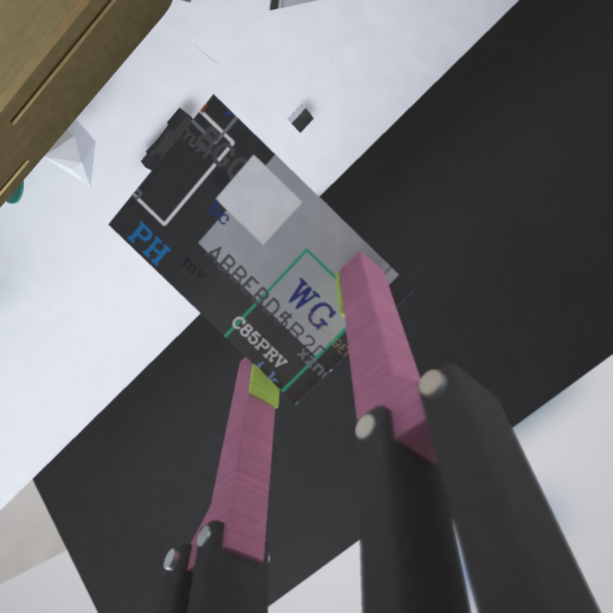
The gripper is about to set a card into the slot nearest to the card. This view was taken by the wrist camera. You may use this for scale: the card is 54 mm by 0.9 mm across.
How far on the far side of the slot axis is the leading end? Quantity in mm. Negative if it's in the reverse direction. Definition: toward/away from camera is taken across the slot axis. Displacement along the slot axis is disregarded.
3.1
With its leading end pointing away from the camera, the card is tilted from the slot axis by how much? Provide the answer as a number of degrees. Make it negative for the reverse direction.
1
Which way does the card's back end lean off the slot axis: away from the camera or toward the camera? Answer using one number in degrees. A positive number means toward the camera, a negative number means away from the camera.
1
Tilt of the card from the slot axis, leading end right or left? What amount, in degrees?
Left, 3°
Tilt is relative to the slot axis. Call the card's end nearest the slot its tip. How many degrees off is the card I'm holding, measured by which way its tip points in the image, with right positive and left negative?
-3°
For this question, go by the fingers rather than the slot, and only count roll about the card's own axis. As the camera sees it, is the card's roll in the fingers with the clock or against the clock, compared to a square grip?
with the clock
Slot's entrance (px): (65, 58)
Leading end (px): (159, 161)
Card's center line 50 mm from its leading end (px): (272, 271)
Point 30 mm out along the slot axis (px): (132, 131)
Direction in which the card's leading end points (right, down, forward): [-0.72, -0.70, -0.02]
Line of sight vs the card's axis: 66°
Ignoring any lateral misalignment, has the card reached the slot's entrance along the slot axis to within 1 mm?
No
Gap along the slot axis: 41.0 mm
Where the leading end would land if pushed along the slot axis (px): (69, 64)
